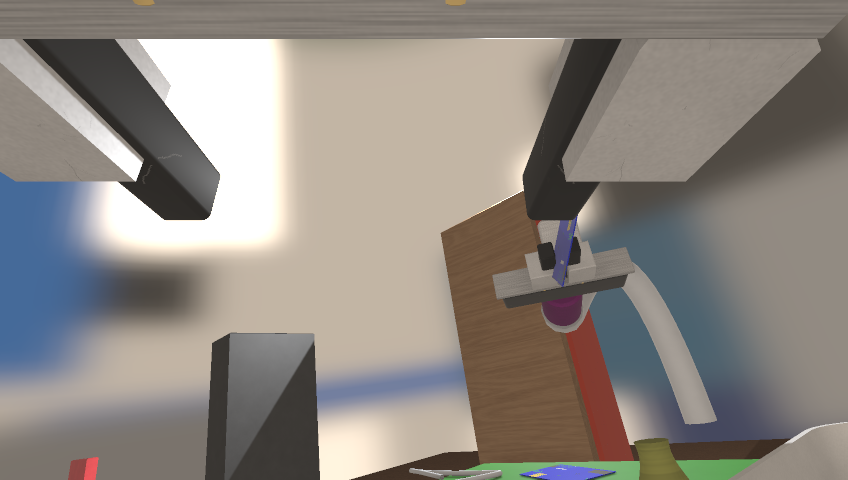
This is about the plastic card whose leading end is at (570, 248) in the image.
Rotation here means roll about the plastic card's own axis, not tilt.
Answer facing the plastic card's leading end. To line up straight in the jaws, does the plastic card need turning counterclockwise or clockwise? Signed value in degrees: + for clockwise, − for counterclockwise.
-24
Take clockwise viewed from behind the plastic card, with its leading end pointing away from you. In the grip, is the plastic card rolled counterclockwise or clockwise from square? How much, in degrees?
Counterclockwise, 24°
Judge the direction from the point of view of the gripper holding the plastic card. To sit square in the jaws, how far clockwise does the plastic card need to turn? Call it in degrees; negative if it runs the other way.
24
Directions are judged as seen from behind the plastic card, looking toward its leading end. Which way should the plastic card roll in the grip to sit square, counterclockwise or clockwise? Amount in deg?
Clockwise, 24°
